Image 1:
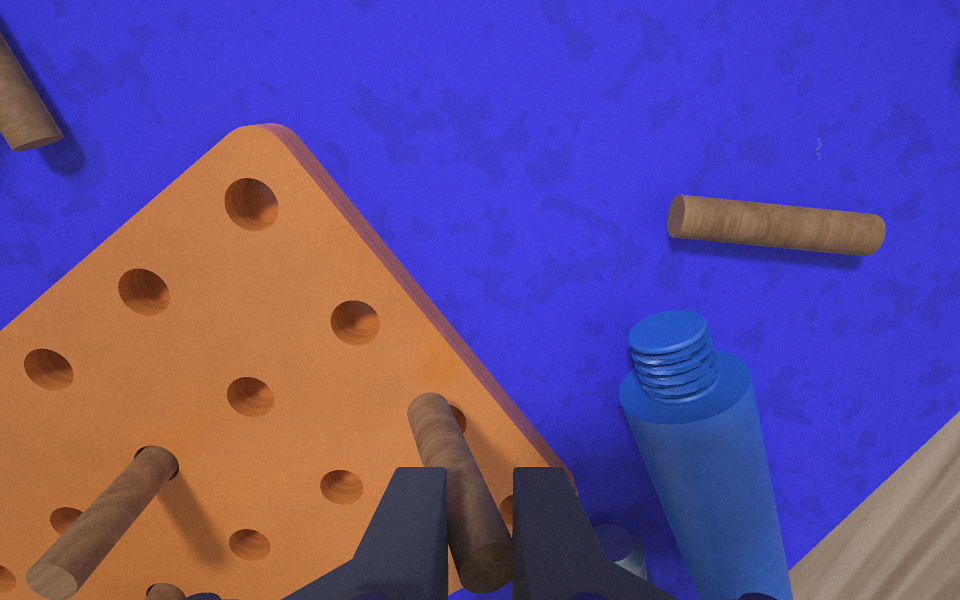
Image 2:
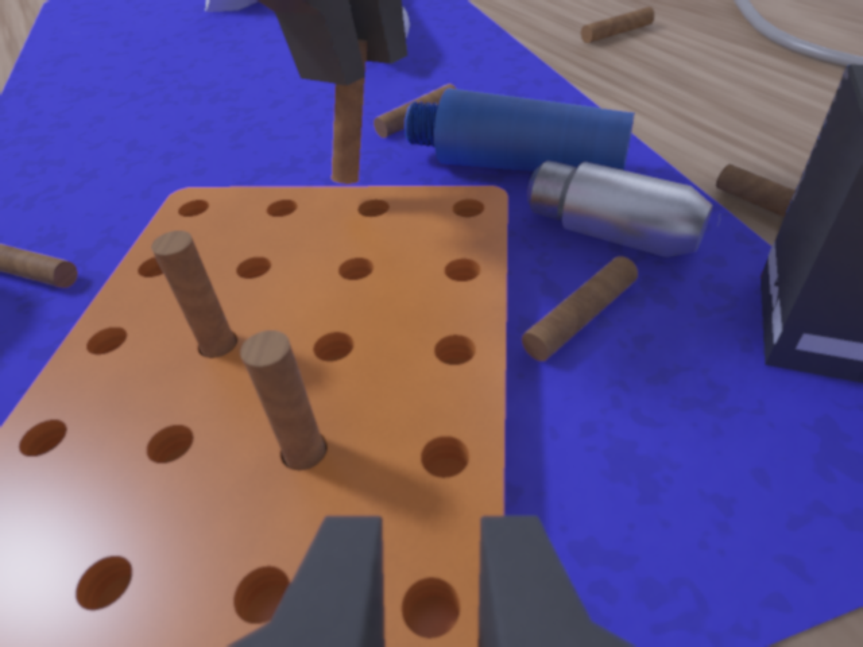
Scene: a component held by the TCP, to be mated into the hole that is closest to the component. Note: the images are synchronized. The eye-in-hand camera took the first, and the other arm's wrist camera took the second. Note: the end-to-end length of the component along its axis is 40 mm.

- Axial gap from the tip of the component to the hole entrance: 8.4 mm
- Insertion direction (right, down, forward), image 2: [0.07, 0.71, 0.70]
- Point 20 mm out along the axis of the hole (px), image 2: (364, 150)
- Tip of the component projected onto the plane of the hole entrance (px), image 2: (349, 202)
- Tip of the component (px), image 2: (345, 179)
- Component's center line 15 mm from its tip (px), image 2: (347, 131)
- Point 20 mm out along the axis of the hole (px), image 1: (436, 485)

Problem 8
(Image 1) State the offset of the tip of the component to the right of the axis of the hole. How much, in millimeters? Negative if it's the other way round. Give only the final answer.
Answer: -3.6

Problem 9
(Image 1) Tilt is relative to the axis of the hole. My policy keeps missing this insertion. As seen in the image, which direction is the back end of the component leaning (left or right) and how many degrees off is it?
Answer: Right, 17 degrees

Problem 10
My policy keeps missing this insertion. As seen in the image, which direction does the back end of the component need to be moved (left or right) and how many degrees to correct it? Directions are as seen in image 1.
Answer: Left, 17 degrees

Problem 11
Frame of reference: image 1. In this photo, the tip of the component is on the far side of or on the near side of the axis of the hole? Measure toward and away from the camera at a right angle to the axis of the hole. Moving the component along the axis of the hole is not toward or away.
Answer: Near side

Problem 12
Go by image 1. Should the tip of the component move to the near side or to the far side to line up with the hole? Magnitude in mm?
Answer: 8.2 mm to the far side
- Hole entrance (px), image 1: (443, 423)
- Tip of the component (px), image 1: (428, 411)
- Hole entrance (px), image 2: (373, 208)
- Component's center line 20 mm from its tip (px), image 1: (452, 473)

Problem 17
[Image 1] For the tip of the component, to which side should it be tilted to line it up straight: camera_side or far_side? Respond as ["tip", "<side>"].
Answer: ["tip", "camera_side"]

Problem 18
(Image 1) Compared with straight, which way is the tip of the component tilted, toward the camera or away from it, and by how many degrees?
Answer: Away from the camera, 3°
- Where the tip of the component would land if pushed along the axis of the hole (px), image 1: (431, 389)
